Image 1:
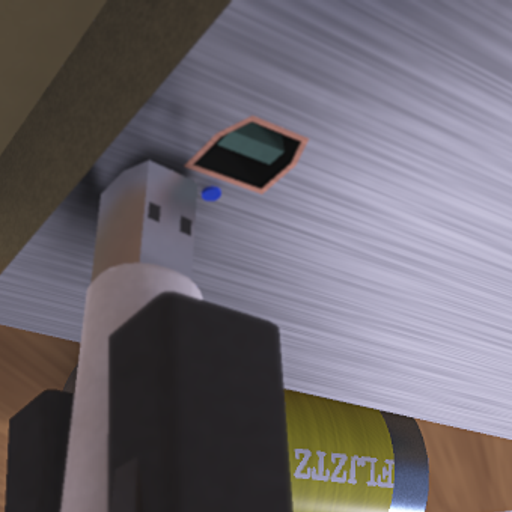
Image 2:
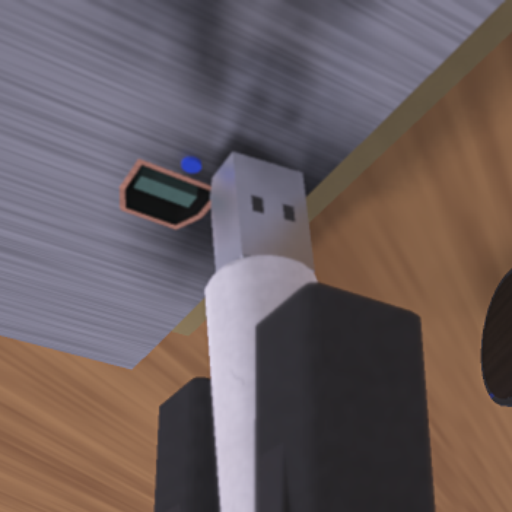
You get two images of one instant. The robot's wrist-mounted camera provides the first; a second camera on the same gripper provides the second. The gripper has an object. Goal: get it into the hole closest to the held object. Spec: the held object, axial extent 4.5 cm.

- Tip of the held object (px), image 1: [154, 189]
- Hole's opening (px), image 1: [251, 154]
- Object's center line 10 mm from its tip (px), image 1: [146, 274]
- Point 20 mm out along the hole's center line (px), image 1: [270, 342]
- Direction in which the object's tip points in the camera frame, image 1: [0.08, -0.92, 0.38]
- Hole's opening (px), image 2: [164, 198]
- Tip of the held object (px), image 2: [250, 181]
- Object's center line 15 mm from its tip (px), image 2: [263, 310]
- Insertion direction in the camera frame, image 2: [0.02, -0.92, 0.39]
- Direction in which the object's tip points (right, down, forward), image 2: [-0.10, -0.93, 0.36]
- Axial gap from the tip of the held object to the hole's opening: 1 mm
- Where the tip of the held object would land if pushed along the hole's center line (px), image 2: [250, 176]
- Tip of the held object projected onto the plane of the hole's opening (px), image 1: [153, 183]
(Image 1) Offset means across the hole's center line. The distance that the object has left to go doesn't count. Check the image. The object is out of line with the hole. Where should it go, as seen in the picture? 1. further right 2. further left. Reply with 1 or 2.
1
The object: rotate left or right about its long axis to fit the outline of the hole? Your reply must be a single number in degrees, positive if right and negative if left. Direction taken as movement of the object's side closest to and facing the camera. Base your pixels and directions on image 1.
0
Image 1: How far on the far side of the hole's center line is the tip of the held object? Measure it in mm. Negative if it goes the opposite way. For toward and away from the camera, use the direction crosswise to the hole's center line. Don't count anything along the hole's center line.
3
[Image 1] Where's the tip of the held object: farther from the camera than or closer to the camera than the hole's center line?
Farther
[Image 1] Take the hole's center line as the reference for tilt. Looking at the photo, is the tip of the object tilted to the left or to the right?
To the right.
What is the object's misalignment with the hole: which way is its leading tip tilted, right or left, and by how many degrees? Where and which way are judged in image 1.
Right, 7 degrees
